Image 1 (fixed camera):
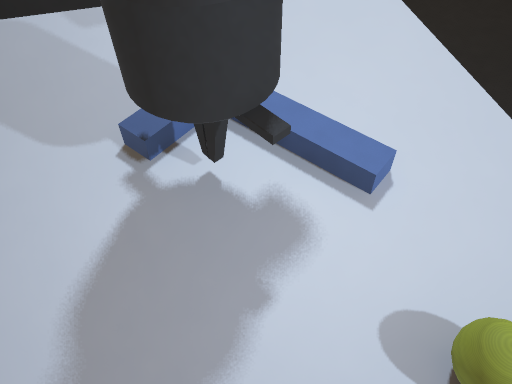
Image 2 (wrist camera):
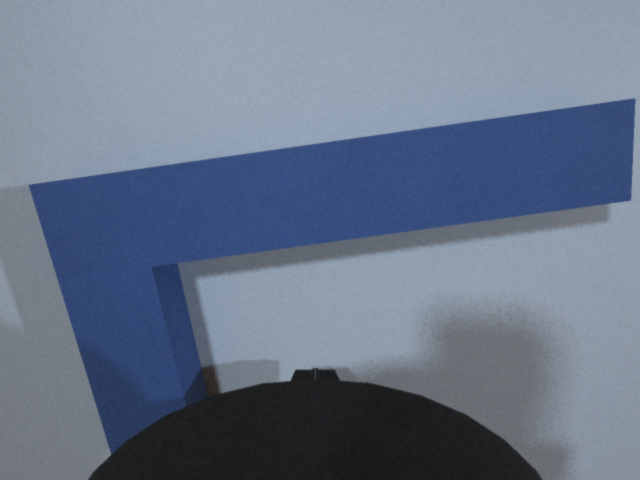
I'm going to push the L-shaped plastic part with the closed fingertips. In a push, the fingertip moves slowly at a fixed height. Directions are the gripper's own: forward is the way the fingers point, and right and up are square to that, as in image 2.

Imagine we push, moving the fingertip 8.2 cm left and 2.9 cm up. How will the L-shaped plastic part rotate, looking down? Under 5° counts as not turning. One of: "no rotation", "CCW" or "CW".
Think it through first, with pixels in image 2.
The push goes from (315, 378) to (33, 288).
In image 2, it goes mostly left.
The center of mass is at (273, 244).
The push's line passes below the center of mass.
Pushing left, below the center of mass, turns it clockwise.
Answer: CW

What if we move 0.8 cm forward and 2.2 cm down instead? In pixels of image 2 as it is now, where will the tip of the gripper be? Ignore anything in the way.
(314, 421)
